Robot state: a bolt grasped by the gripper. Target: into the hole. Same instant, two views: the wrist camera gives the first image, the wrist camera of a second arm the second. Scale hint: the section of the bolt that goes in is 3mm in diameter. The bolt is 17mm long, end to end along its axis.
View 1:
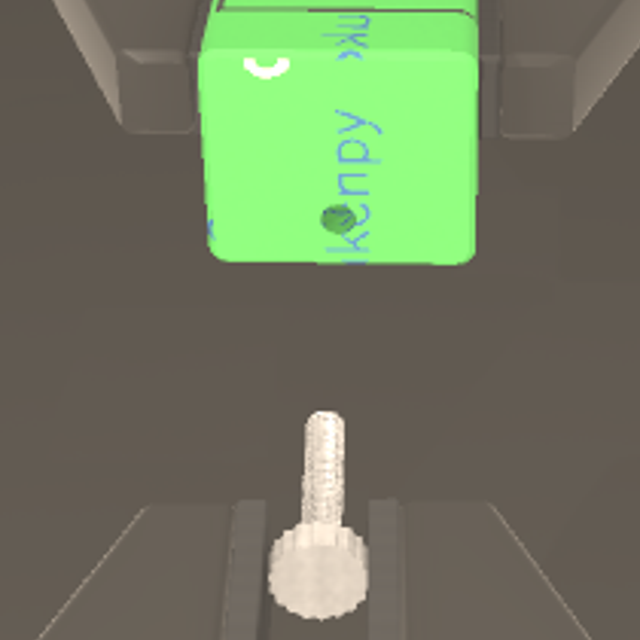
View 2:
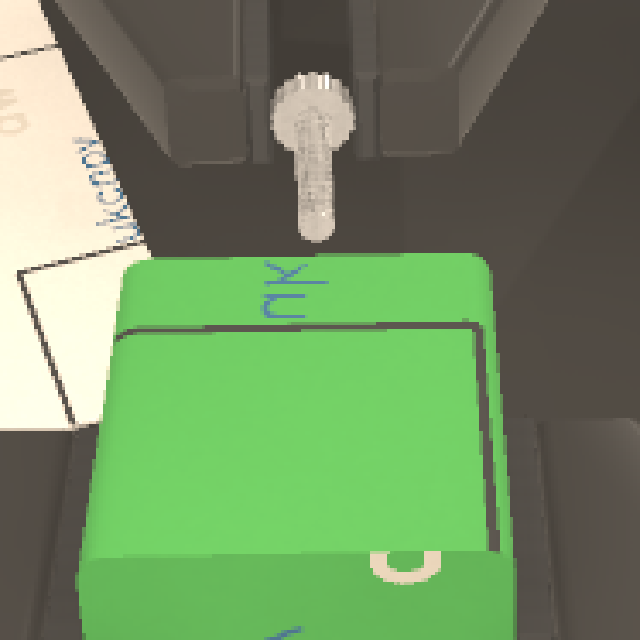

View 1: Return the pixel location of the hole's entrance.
(338, 219)
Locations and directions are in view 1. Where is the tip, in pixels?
(325, 424)
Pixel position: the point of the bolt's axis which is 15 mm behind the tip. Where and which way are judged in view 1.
(320, 562)
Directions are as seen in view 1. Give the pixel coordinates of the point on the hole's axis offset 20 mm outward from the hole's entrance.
(323, 361)
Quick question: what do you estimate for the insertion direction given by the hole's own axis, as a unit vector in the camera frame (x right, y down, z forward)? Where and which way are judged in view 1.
[0.03, -0.49, 0.87]
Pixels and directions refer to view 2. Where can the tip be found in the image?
(316, 227)
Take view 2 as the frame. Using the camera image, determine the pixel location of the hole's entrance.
(317, 448)
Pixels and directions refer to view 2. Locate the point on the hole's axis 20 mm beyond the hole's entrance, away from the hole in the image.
(321, 267)
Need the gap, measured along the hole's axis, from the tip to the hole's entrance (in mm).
26.4 mm
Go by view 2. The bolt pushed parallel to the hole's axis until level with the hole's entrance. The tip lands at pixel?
(310, 460)
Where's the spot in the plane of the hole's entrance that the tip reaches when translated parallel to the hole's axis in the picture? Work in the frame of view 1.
(344, 229)
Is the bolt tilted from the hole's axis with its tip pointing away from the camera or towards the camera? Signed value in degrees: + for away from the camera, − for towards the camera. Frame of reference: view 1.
+1
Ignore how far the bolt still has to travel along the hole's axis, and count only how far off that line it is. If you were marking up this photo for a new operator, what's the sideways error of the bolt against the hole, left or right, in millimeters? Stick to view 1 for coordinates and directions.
Right, 0.6 mm
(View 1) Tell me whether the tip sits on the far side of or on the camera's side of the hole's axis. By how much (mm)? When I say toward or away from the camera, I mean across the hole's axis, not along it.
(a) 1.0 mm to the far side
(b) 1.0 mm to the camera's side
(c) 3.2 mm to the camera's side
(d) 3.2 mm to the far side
a
